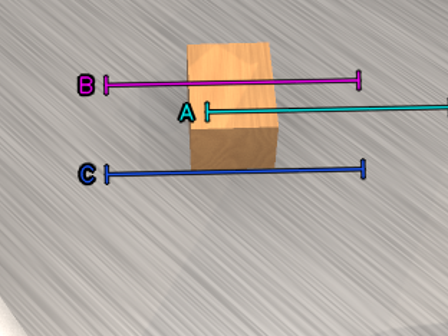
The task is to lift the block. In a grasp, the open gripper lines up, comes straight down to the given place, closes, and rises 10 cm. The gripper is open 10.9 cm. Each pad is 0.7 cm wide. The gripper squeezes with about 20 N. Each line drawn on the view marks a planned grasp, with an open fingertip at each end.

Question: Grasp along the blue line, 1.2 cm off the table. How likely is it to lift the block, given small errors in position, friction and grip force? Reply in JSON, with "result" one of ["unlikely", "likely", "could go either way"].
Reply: {"result": "unlikely"}
